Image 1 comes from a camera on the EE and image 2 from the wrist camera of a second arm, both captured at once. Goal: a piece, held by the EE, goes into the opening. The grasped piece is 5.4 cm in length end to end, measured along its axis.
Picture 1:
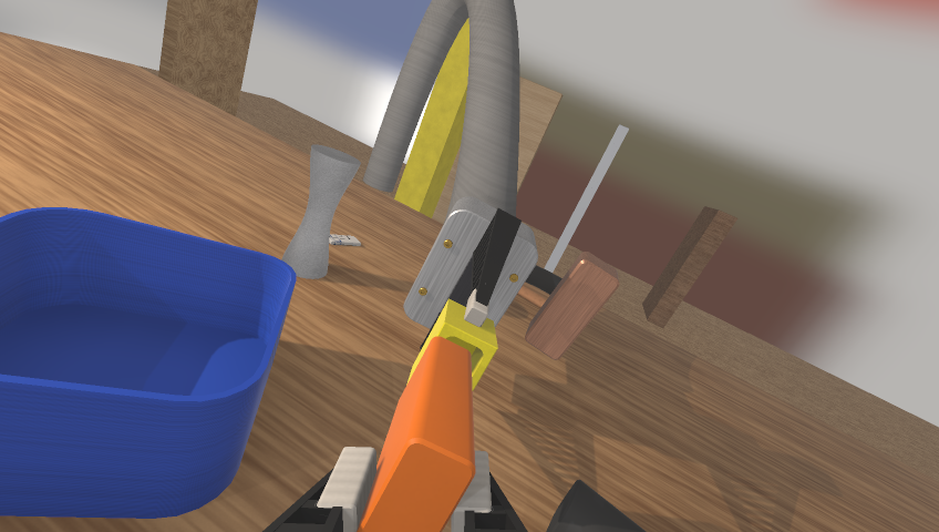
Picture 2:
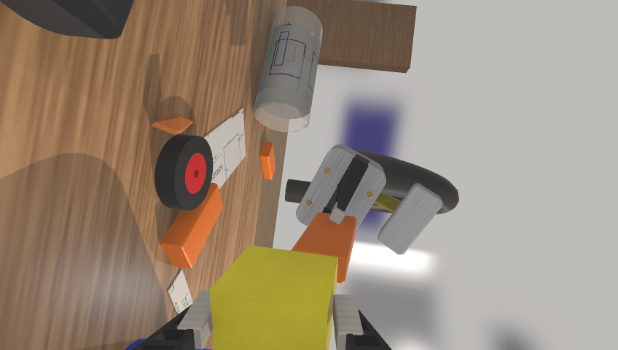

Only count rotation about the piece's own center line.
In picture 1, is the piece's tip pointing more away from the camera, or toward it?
away
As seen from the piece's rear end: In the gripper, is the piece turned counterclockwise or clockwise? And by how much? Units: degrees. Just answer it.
25.9 degrees clockwise
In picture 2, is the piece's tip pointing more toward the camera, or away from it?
toward
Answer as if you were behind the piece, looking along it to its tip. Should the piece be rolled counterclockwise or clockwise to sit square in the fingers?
counterclockwise
